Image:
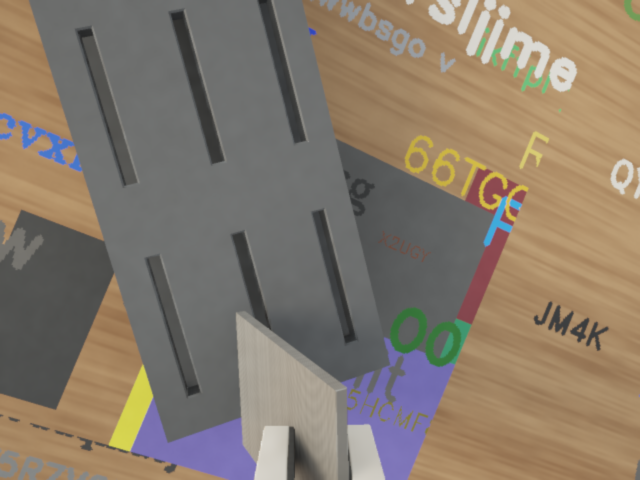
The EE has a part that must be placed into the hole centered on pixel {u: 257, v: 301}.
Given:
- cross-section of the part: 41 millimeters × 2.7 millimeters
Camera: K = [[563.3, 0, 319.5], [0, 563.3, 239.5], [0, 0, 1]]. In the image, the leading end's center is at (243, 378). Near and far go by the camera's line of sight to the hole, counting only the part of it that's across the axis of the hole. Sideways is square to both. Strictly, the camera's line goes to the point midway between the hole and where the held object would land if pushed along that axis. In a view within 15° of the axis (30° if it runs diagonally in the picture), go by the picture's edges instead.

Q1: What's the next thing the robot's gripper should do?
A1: Swing the part's tail end 10.2 degrees left and 8.3 degrees to the near side, pivoting on its leading end. Roll it 11.6 degrees counterclockwise, as seen from its tail end. Shift the part 0.013 m right and 0.019 m to the near side. Then slide it straight in.

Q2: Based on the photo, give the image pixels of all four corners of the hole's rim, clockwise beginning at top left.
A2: (232, 235), (244, 231), (281, 365), (269, 369)

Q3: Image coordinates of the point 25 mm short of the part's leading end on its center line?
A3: (276, 413)

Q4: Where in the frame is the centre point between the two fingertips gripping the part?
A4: (317, 442)

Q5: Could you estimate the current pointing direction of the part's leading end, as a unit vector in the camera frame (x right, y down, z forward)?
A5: [-0.45, -0.14, 0.88]

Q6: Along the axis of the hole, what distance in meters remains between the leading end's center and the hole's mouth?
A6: Can't tell exactly when looking along the axis: about 0.000 to 0.014 m. A side view would help.

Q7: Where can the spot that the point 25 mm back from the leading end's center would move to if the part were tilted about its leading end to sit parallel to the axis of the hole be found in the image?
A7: (254, 411)

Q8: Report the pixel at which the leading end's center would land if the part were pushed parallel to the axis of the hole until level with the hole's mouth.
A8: (242, 376)
